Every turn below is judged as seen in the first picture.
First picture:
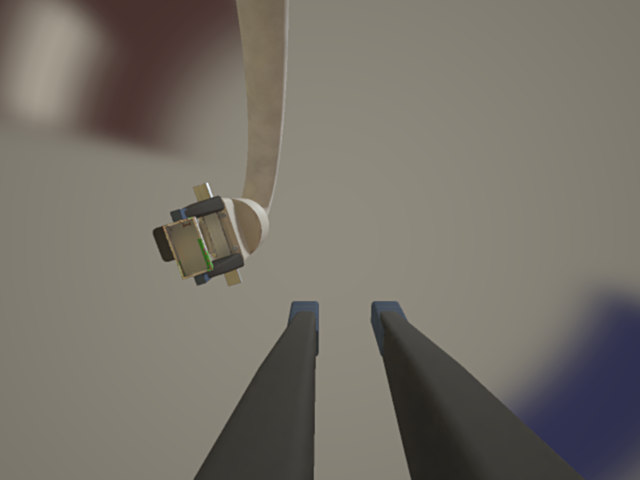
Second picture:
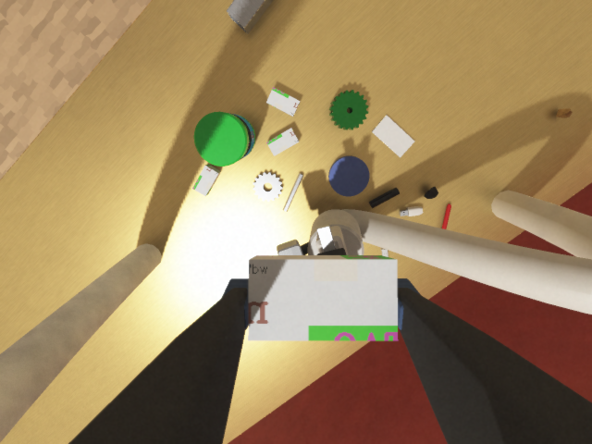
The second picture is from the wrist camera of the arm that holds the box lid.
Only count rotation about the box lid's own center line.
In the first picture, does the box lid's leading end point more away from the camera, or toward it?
toward
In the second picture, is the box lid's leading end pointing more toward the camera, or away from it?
away
